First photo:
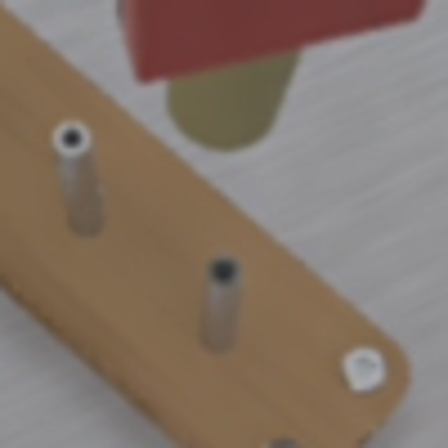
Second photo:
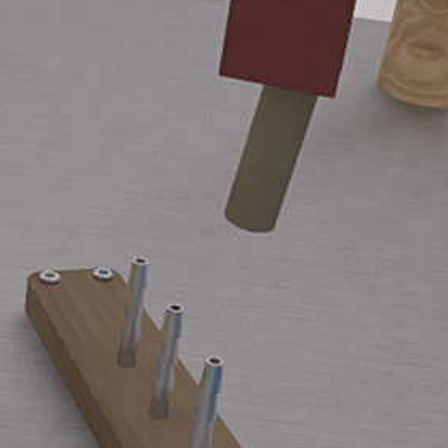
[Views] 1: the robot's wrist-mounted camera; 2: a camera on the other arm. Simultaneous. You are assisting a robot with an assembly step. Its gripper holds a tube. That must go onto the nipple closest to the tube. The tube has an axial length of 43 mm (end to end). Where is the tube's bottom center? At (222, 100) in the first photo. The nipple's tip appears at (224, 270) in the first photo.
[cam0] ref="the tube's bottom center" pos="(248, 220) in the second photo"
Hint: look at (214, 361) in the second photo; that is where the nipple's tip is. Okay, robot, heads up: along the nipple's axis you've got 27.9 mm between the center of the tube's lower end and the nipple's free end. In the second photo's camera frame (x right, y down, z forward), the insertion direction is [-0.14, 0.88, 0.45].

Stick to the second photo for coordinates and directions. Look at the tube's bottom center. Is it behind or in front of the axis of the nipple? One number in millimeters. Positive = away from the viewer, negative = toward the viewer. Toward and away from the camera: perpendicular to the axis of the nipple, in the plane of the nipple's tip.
7.1
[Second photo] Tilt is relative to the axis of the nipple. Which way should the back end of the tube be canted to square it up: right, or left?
It should be canted left.
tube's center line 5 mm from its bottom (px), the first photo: (229, 75)
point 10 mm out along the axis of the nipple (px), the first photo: (226, 240)
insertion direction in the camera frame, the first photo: [-0.10, 0.28, 0.96]
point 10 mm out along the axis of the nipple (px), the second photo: (222, 317)
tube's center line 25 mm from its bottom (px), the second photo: (287, 101)
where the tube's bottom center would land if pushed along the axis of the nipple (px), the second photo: (226, 344)
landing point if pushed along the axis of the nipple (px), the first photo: (216, 203)
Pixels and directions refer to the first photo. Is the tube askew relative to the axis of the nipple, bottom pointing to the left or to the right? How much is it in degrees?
left, 6°
